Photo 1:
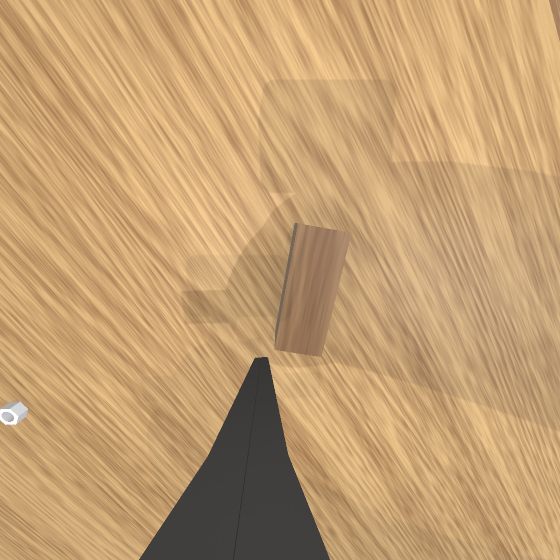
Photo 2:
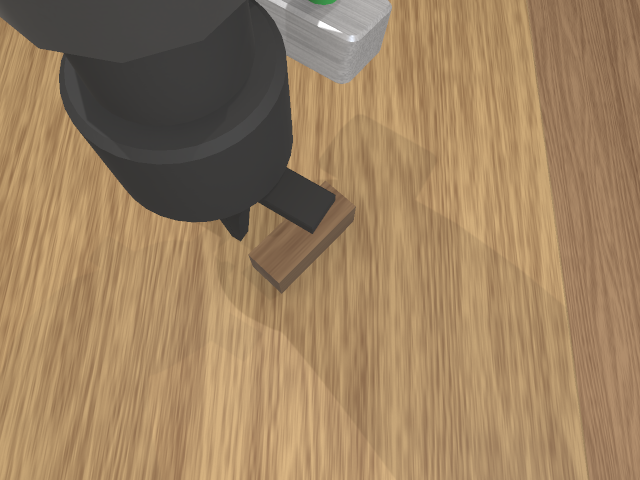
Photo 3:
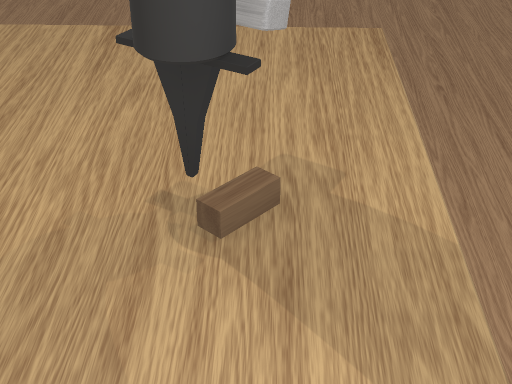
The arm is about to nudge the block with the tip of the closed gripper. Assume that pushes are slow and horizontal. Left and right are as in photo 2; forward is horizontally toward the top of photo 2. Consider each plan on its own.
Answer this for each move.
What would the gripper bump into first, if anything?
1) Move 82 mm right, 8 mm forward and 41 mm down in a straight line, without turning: The block
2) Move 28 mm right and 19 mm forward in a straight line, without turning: Nothing
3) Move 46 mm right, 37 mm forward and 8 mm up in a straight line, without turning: Nothing
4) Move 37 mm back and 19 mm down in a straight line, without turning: Nothing
